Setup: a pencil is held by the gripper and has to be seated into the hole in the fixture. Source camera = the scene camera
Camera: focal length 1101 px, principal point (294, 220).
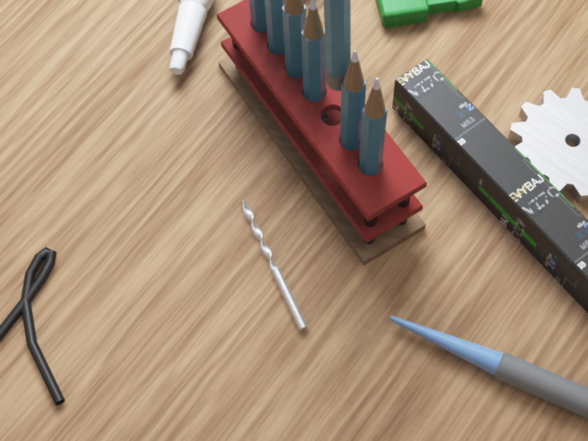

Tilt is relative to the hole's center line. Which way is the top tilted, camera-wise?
Away from the camera.
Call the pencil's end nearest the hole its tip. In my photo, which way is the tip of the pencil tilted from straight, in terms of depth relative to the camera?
Toward the camera
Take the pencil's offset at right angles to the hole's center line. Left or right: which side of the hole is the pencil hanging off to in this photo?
right
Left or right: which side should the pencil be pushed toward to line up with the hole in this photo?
left
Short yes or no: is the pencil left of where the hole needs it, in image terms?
No
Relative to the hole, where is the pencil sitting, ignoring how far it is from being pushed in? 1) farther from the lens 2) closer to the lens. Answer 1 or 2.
2
